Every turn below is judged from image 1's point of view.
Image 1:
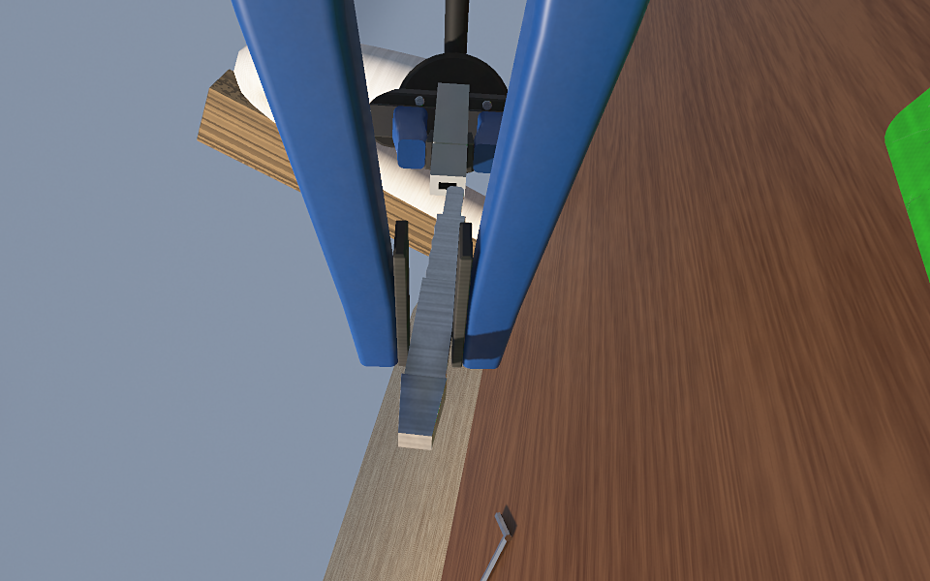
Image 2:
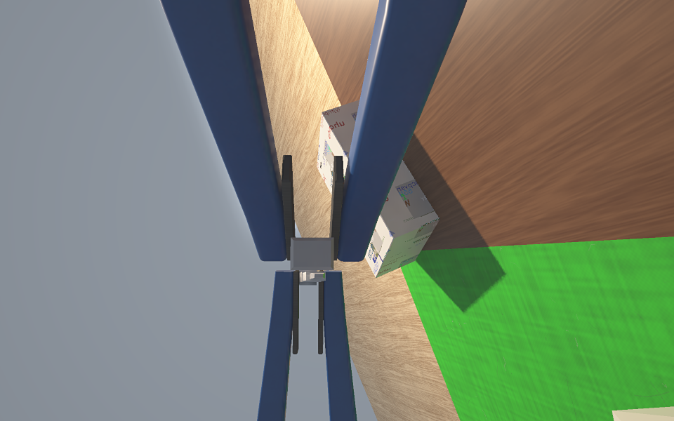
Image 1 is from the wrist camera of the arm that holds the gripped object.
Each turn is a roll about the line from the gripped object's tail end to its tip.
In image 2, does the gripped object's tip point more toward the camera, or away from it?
Toward
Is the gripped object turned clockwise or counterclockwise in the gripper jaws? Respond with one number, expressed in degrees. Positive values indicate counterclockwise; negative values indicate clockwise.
0
